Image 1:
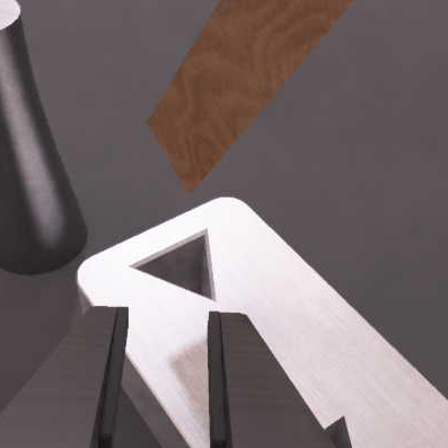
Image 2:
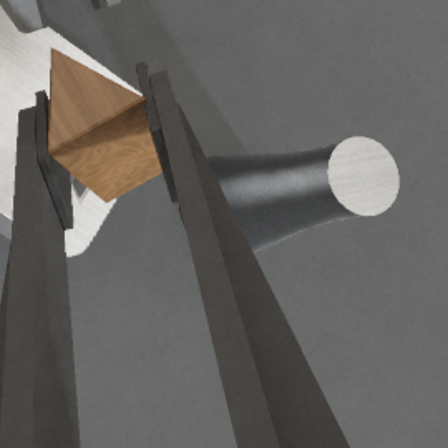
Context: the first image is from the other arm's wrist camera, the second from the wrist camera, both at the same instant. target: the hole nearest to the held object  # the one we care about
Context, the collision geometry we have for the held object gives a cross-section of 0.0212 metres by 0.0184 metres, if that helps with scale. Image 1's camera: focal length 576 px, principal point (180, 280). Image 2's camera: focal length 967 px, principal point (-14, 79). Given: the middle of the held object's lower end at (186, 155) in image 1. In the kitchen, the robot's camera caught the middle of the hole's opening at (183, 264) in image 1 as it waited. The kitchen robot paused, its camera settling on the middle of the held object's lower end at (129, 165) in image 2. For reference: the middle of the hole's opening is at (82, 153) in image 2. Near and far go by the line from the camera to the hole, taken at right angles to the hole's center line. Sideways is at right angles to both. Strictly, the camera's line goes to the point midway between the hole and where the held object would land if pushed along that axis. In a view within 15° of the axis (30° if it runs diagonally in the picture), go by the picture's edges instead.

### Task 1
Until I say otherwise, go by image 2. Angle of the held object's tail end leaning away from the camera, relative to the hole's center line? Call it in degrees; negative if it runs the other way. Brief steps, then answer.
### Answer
Tip at (129, 165)
50 mm back along its center line: (104, 131)
If it were straight, that would be at (210, 133)
The difference has a component of 84.7 px closer to the camera
At about 4.12 px/mm, that's 84.7 / 4.12 = 20.6 mm
Its tail end leans asin(20.6 / 50) = 24° that way, so its tip points farther from the camera
So: -24
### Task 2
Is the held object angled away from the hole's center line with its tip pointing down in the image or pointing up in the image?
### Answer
Down
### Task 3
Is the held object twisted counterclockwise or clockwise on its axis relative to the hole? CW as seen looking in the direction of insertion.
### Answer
Clockwise
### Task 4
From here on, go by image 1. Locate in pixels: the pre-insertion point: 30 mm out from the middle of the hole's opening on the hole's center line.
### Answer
(185, 182)
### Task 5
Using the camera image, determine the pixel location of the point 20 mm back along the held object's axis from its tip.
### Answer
(226, 101)
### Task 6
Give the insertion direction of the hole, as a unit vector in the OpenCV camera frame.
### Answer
[-0.01, 0.62, 0.79]
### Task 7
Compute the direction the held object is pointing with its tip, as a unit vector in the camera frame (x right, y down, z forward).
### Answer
[-0.42, 0.40, 0.81]
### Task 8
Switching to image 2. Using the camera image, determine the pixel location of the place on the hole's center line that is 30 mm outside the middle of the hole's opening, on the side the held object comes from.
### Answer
(116, 137)
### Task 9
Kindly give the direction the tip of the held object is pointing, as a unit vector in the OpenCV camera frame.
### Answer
[0.25, 0.23, 0.94]
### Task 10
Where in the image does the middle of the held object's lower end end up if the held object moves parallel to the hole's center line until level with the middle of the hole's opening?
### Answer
(92, 179)
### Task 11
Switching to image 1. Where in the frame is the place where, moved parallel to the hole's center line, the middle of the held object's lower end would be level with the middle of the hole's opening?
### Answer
(184, 241)
